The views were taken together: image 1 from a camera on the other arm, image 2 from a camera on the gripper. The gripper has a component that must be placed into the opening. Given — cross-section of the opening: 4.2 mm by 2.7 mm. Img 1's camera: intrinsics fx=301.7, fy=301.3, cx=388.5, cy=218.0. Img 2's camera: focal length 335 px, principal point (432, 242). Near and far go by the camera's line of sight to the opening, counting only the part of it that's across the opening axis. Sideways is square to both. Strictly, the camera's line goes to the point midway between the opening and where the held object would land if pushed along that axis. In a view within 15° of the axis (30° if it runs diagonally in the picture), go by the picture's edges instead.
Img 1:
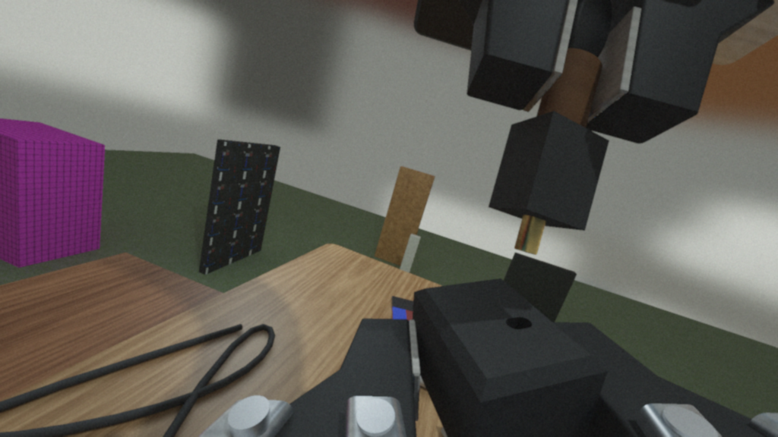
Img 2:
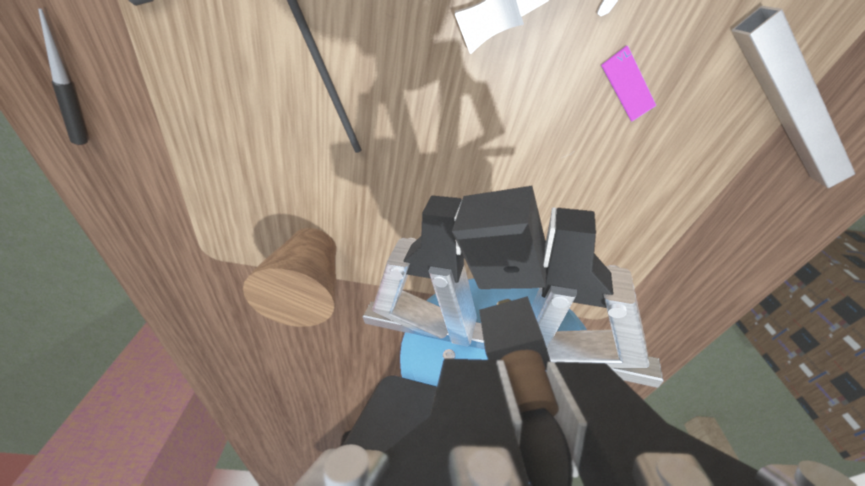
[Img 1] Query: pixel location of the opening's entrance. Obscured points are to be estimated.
(518, 323)
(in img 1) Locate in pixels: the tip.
(525, 251)
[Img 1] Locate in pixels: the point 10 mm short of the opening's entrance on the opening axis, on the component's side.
(530, 266)
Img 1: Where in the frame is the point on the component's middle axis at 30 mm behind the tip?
(577, 62)
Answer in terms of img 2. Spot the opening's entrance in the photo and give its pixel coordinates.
(511, 269)
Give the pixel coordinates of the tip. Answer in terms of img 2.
(504, 303)
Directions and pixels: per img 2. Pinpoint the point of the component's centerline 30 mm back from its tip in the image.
(533, 413)
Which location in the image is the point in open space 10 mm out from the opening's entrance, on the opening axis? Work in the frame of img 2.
(506, 300)
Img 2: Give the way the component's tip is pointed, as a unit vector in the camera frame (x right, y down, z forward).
[0.04, -0.43, 0.90]
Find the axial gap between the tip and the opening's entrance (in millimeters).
12 mm
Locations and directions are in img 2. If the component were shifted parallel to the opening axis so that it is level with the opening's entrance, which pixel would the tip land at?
(509, 266)
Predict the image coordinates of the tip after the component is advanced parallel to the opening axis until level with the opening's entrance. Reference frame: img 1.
(512, 317)
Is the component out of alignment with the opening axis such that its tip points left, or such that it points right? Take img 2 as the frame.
Left
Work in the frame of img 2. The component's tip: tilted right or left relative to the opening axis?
Left
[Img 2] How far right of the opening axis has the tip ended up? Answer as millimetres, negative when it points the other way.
-1
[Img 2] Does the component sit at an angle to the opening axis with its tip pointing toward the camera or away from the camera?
Away
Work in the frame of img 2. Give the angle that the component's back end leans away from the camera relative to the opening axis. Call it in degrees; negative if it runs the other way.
-22
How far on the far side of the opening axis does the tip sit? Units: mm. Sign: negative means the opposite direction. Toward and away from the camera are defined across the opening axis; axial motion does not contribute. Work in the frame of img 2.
-1
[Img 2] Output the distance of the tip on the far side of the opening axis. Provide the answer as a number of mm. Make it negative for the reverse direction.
-1
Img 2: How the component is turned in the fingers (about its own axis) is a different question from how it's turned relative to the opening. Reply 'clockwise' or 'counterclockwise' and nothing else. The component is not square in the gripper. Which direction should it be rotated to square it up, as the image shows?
clockwise
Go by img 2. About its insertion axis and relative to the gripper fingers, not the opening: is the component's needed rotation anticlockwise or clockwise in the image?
clockwise
